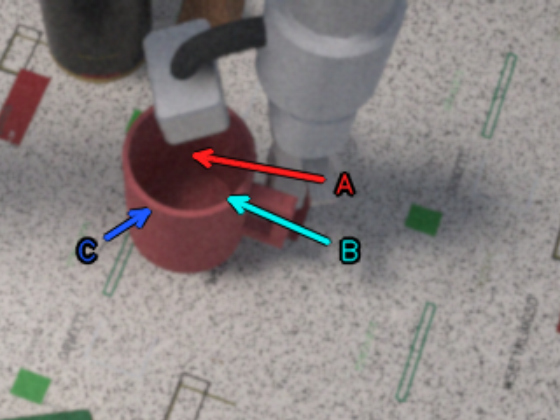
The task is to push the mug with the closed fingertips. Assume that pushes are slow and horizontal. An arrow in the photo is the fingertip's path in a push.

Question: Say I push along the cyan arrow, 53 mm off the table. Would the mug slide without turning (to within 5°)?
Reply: Yes
